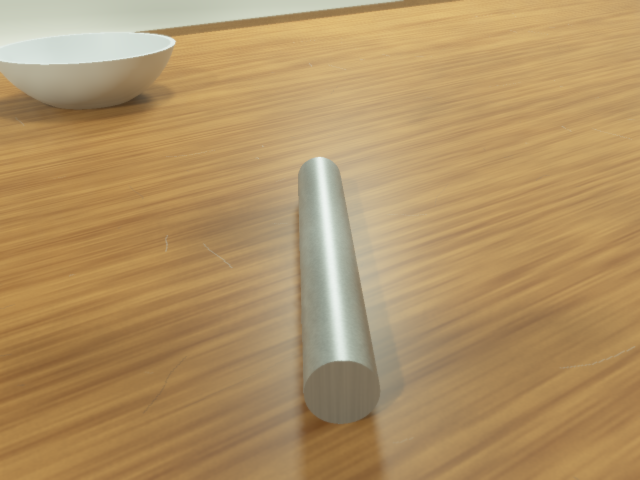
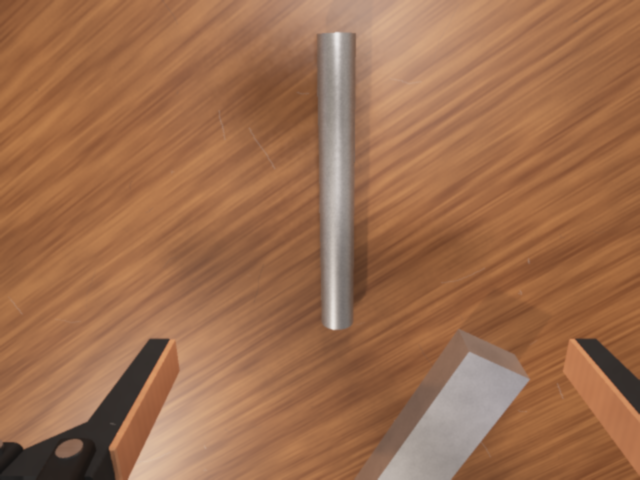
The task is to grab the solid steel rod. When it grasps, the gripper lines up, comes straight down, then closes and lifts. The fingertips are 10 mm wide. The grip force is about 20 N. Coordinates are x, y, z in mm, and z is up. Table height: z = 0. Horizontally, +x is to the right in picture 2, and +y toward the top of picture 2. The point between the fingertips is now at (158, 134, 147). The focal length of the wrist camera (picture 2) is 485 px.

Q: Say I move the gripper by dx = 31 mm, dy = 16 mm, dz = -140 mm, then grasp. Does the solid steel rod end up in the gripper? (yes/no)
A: yes
